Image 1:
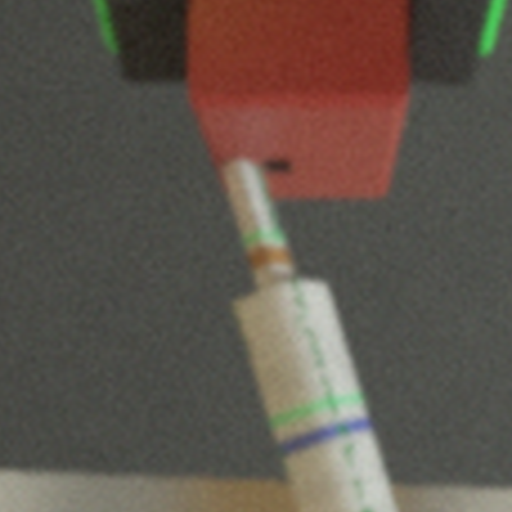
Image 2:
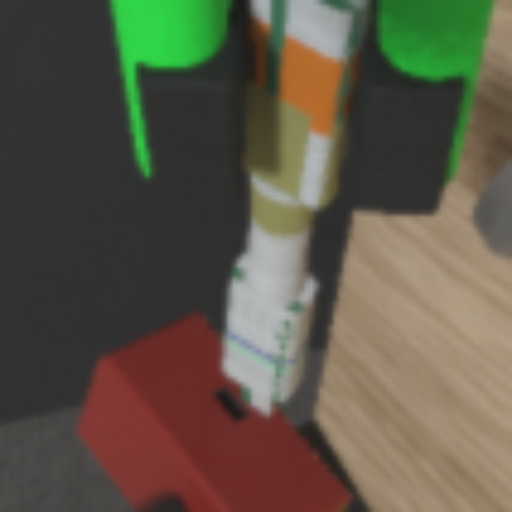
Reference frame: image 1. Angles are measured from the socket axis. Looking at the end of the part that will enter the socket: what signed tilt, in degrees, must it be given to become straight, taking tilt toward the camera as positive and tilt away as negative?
3.2°
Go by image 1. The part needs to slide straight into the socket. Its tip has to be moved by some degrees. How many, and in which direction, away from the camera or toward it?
3.2 degrees, toward the camera.
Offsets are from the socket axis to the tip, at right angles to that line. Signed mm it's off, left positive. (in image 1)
3.5 mm
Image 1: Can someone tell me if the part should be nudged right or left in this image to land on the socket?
It should be nudged right.
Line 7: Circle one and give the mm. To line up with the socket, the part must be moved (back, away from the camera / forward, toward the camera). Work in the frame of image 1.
Back, away from the camera, 1.8 mm
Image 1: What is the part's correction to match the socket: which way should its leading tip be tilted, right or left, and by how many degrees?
Right, 17.1 degrees
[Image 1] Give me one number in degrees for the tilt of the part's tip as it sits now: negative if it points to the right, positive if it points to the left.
+17.1°
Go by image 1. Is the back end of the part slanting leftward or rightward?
It slants rightward.
